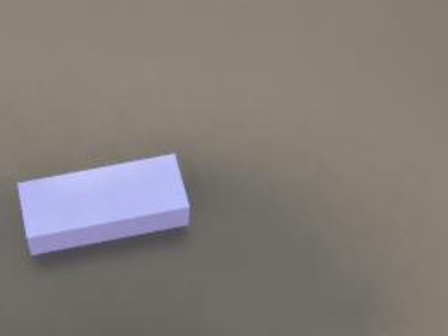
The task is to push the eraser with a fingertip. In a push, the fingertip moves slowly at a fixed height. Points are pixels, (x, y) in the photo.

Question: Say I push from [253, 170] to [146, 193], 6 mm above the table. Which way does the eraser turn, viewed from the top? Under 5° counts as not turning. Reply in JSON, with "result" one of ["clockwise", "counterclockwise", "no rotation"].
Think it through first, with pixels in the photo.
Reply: In the photo, it goes mostly left.
The center of mass is at [103, 204].
The push's line passes through the center of mass.
Pushing left, through the center of mass, slides it with almost no turn.
Answer: {"result": "no rotation"}
